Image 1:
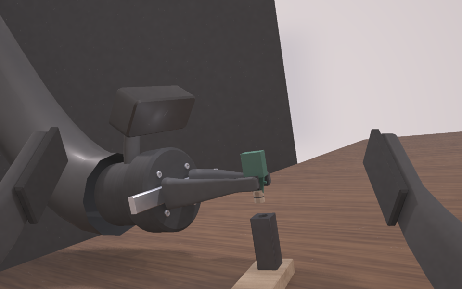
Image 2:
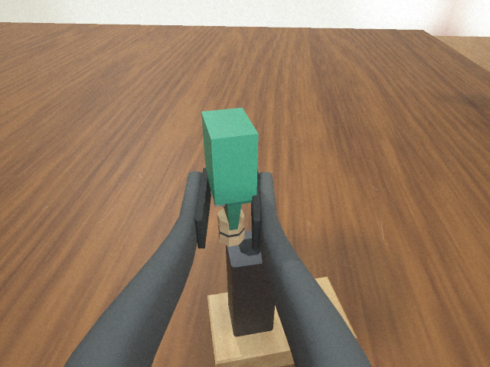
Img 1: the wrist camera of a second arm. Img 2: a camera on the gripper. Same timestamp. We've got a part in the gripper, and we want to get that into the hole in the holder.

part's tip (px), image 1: [259, 202]
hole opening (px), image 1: [262, 215]
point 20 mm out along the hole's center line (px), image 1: [258, 187]
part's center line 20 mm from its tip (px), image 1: [255, 174]
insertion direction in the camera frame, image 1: [0.15, 0.99, 0.07]
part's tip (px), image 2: [231, 237]
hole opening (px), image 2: [251, 246]
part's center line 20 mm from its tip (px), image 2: [229, 180]
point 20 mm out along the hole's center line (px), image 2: [251, 195]
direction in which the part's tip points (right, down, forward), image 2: [0.00, 0.82, 0.57]
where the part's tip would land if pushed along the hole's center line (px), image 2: [232, 257]
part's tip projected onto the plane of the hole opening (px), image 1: [261, 213]

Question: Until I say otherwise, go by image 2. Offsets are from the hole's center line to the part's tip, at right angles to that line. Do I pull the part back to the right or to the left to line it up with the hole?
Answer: right

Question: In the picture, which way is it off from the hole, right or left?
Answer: left

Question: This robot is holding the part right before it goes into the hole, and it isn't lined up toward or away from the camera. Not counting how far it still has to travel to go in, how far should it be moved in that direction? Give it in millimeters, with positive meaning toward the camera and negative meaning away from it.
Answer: -4.4 mm

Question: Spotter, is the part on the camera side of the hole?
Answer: Yes
